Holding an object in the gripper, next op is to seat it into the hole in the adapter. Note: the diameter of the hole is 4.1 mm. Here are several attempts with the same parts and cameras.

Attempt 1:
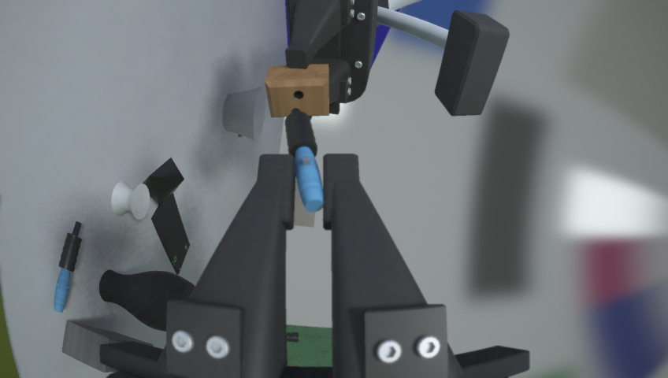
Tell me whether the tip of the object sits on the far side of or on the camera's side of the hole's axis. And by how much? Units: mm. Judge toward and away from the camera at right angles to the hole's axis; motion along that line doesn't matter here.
Camera's side, 2.3 mm

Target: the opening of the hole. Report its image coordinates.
(298, 95)

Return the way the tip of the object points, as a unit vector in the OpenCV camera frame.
[-0.20, -0.71, 0.67]

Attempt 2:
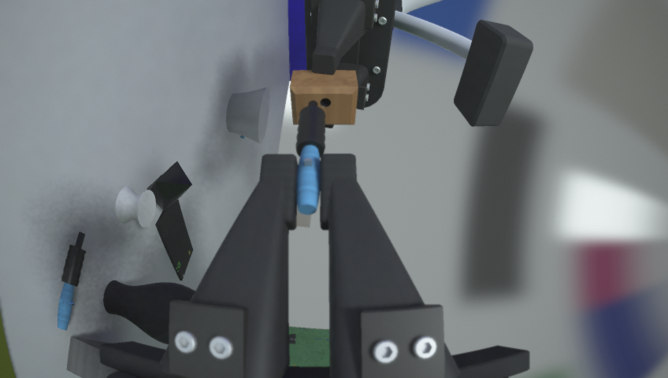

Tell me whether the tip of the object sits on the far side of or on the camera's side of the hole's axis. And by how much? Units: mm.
Camera's side, 4.0 mm

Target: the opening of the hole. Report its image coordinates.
(325, 102)

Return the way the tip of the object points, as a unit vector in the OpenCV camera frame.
[-0.02, -0.79, 0.62]

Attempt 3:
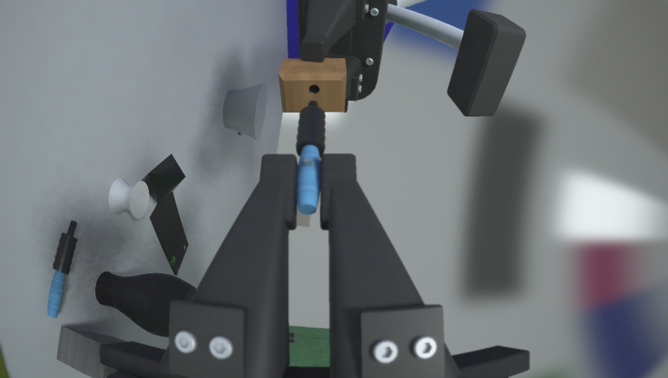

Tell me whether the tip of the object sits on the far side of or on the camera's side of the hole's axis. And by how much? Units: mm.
0.0 mm

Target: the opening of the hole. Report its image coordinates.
(314, 89)

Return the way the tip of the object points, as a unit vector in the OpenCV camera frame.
[-0.02, -0.79, 0.62]

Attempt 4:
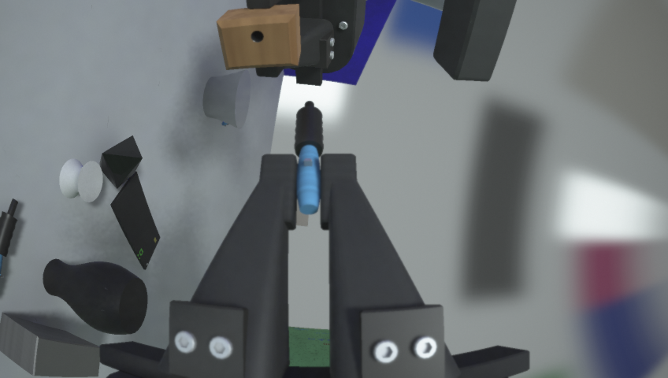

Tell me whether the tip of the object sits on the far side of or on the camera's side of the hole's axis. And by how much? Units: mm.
Far side, 20.9 mm

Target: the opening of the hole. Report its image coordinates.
(257, 36)

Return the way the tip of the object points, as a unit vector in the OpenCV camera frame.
[-0.06, -0.79, 0.62]

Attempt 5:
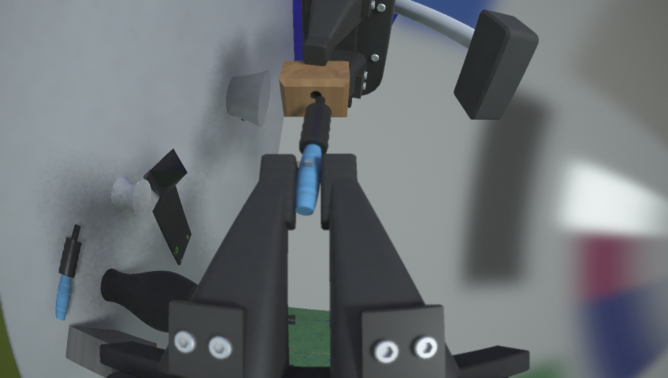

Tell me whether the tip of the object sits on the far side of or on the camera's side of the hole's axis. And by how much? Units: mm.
Camera's side, 2.6 mm

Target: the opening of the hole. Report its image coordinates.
(315, 95)

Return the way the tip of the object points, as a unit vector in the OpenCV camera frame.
[0.06, -0.82, 0.56]

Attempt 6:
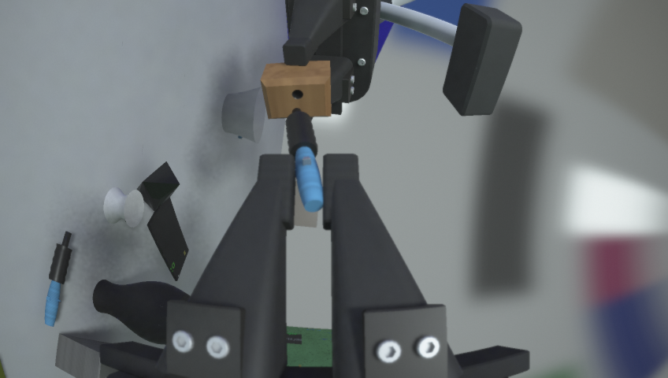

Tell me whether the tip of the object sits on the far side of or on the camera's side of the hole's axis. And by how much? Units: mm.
Far side, 3.5 mm

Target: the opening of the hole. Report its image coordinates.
(297, 94)

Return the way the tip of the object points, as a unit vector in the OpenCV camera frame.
[-0.19, -0.71, 0.67]
